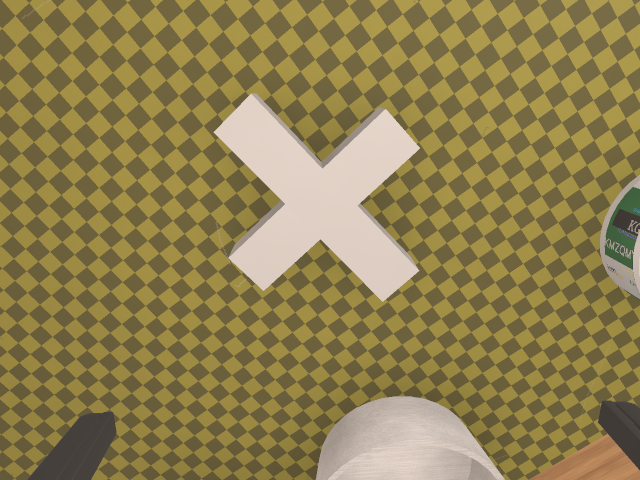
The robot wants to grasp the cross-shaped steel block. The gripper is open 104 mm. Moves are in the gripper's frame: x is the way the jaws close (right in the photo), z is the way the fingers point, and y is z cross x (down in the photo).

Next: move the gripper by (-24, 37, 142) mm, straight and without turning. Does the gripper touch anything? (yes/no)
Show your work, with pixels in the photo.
Path of the gripper's tip: (359, 416) to (284, 300)
Height above the table: 177 mm to 35 mm
Nothing is in the way.
Answer: no
